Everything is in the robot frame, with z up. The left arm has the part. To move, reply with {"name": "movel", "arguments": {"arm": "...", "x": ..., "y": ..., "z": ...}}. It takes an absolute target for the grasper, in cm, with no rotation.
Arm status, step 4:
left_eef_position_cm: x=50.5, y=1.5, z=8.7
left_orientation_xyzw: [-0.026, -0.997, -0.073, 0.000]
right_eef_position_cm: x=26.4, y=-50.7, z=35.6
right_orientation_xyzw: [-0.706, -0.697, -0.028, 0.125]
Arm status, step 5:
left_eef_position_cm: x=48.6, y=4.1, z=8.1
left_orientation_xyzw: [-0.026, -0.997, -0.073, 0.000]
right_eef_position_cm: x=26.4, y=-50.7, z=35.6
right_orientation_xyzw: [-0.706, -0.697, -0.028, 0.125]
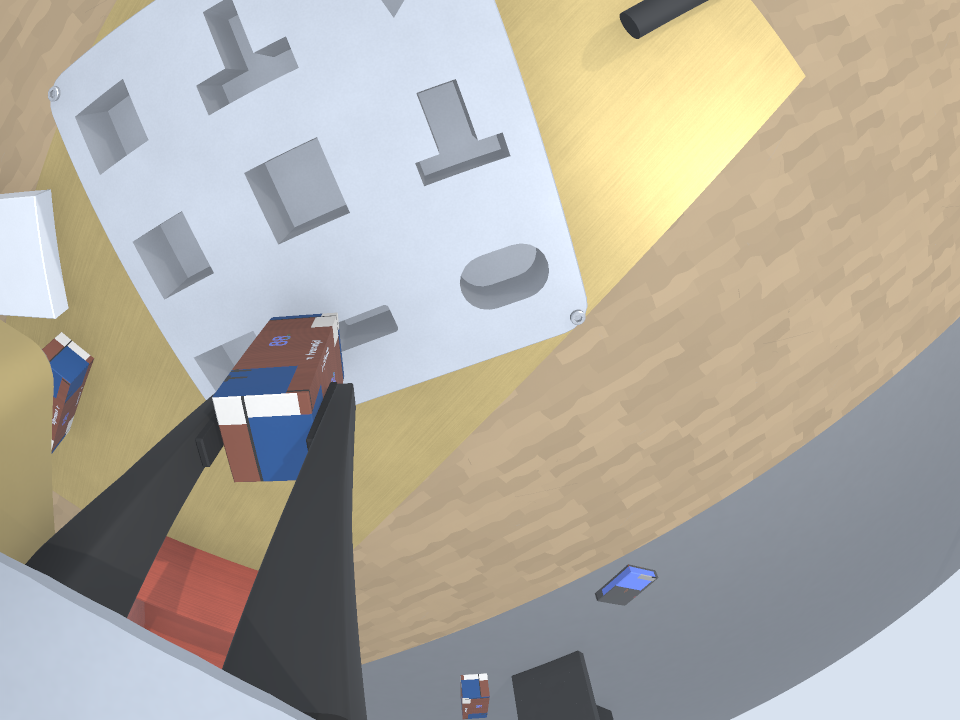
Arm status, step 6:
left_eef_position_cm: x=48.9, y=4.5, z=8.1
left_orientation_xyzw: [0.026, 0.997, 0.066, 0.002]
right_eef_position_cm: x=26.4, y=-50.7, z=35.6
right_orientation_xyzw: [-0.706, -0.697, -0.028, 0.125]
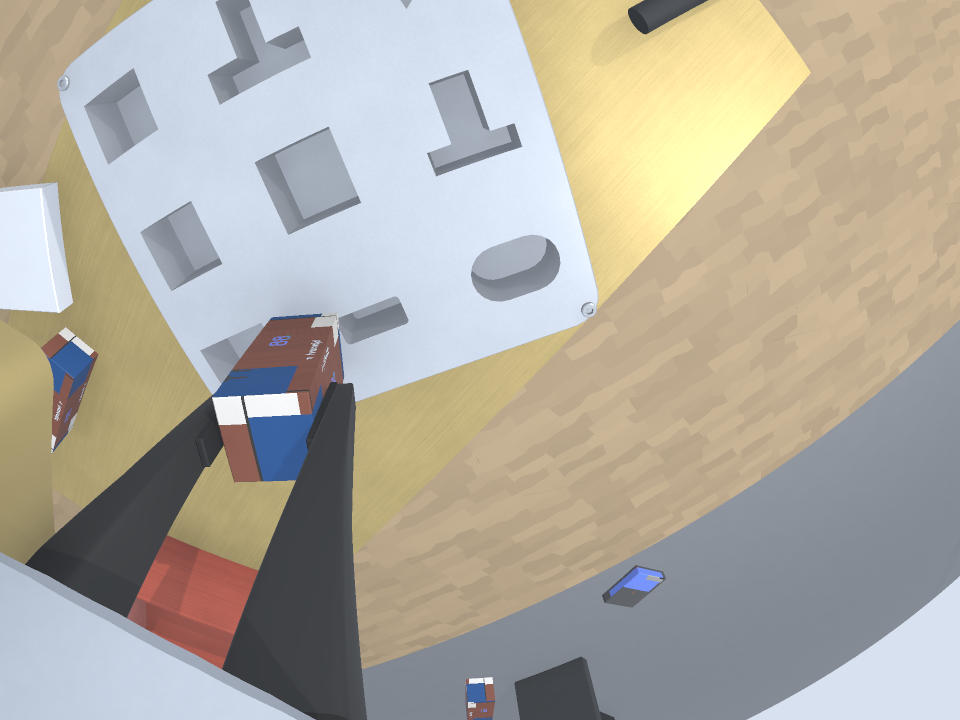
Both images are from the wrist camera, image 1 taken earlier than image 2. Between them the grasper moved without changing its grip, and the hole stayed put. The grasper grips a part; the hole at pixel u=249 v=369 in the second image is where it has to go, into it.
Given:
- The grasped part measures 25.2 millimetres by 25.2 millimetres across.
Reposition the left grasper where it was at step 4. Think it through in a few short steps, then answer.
Now at x=48.9, y=4.5, z=8.1
Move by x=1.6, y=-3.0, z=0.6
x: 48.9 + 1.6 = 50.5
y: 4.5 - 3.0 = 1.5
z: 8.1 + 0.6 = 8.7
=> {"name": "movel", "arguments": {"arm": "left", "x": 50.5, "y": 1.5, "z": 8.7}}

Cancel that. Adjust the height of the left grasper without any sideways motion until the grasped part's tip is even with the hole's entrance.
{"name": "movel", "arguments": {"arm": "left", "x": 48.9, "y": 4.5, "z": 7.8}}
